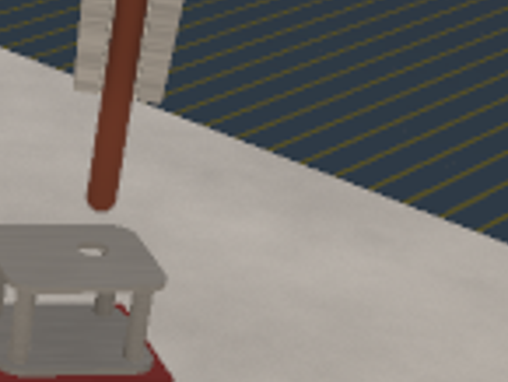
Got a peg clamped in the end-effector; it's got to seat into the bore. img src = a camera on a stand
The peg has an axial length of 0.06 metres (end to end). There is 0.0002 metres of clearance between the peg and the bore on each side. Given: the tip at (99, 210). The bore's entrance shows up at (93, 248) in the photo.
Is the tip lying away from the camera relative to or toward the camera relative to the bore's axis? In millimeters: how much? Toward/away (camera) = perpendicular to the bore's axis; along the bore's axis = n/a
0 mm
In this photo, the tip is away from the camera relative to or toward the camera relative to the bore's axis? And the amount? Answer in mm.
0 mm
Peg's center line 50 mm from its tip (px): (129, 19)
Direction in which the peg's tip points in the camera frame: [-0.08, 0.91, 0.41]
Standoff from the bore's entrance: 10 mm
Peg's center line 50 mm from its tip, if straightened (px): (129, 19)
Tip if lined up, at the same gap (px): (99, 210)
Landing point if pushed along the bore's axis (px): (93, 248)
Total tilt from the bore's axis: 0°
